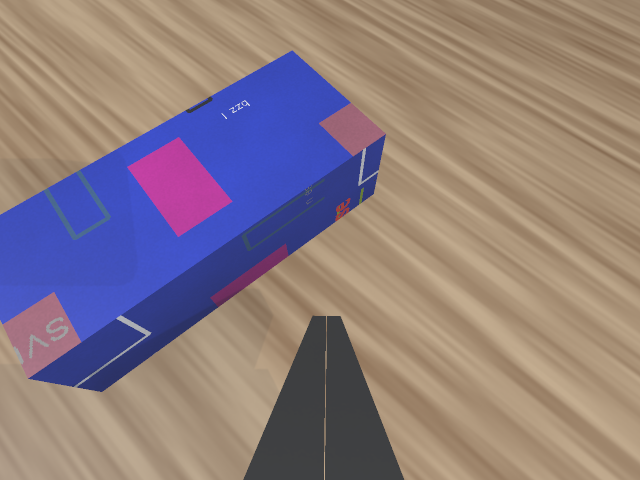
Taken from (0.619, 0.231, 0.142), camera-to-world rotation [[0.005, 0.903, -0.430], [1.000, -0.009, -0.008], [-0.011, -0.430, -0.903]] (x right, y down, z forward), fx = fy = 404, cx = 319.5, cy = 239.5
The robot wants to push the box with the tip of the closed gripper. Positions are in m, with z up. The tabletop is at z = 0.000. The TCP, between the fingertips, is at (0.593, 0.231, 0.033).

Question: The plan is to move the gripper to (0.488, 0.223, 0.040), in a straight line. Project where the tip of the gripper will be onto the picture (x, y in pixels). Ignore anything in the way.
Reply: (299, 39)

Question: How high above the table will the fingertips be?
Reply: 0.040 m

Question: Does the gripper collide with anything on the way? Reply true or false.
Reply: true
